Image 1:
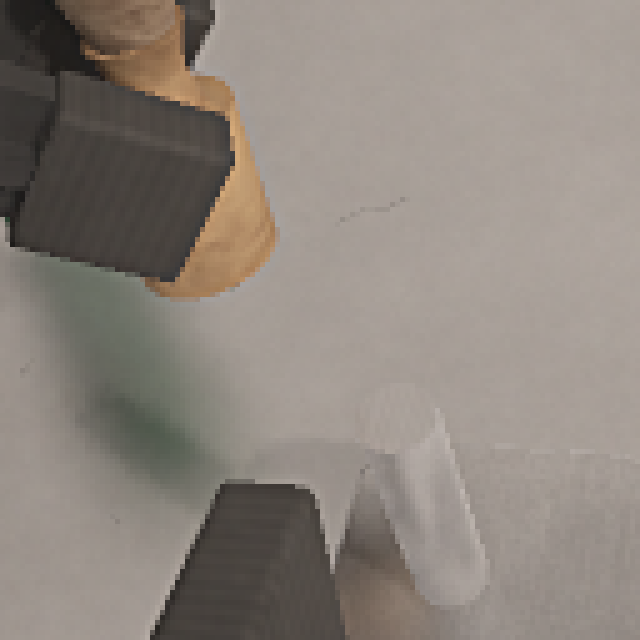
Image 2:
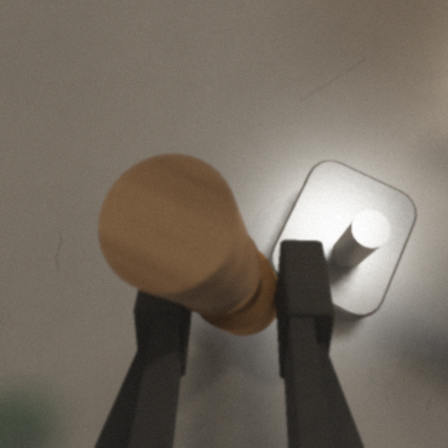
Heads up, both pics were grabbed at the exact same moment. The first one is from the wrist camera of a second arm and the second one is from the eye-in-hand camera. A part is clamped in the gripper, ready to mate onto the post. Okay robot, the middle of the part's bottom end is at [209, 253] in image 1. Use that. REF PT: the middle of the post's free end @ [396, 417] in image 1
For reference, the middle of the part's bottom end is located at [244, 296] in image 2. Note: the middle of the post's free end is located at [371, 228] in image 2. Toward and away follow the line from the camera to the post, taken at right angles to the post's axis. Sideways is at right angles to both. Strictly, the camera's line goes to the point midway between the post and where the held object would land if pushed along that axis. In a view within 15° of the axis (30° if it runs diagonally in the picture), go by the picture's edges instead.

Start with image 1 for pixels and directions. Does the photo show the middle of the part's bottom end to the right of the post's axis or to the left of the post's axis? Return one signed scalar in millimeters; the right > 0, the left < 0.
-13.3
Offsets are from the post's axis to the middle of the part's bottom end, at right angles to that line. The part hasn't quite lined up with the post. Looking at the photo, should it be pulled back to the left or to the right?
It should be pulled back to the right.
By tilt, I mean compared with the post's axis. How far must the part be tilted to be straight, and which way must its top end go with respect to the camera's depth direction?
8.0 degrees, top end toward the camera
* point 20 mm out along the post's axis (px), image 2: [391, 207]
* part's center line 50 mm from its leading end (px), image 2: [203, 256]
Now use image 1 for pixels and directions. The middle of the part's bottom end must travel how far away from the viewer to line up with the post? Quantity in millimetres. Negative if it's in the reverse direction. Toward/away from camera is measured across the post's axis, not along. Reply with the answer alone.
-32.4
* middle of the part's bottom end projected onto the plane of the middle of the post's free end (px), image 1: [214, 265]
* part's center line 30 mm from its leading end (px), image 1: [134, 35]
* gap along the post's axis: 2.0 mm
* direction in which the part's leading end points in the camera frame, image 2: [0.13, 0.36, 0.92]
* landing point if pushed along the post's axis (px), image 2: [243, 297]
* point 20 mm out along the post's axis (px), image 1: [353, 289]
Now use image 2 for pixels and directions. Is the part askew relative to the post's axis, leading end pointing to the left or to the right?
right
